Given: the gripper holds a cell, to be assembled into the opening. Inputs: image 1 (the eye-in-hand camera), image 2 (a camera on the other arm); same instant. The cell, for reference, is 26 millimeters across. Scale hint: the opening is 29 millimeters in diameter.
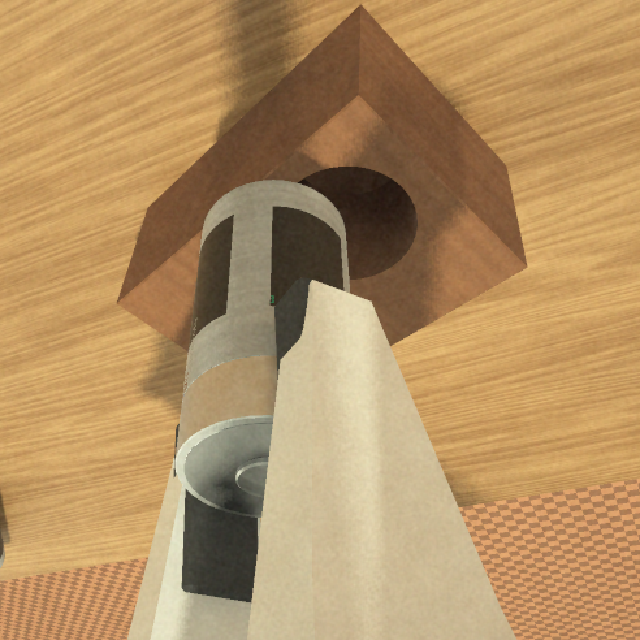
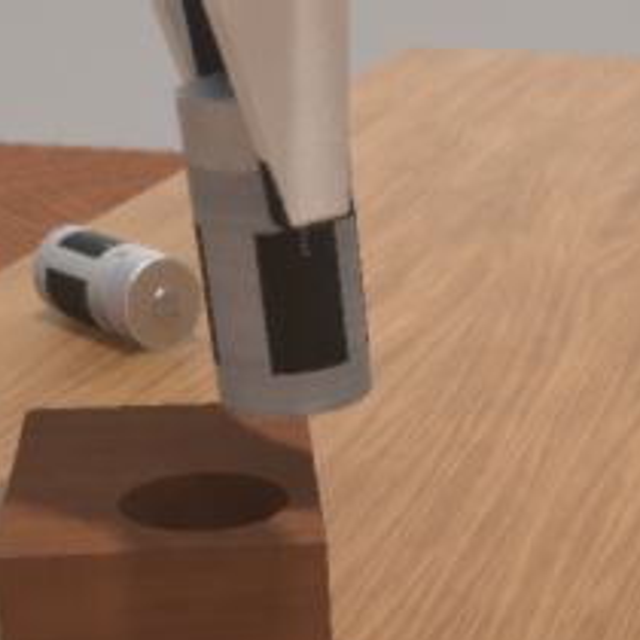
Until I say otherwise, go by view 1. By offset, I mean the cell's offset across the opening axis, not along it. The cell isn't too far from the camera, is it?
No, it isn't.

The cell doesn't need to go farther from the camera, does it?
Yes, it does.

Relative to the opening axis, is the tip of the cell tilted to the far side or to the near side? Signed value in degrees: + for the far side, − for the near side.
-1.0

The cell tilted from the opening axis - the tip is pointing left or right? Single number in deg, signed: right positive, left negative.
-4.2
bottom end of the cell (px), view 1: (273, 238)
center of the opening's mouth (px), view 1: (345, 227)
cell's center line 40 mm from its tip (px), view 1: (270, 415)
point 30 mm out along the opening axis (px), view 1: (342, 330)
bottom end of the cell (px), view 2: (296, 392)
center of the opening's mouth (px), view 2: (203, 500)
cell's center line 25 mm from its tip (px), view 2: (278, 243)
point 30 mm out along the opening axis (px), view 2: (189, 327)
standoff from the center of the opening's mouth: 18.0 mm
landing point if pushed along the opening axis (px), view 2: (302, 493)
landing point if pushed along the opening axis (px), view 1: (281, 181)

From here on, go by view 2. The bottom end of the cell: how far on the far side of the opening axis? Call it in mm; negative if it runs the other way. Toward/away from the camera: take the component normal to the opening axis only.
1.8

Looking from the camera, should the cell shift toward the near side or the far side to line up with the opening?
Near side
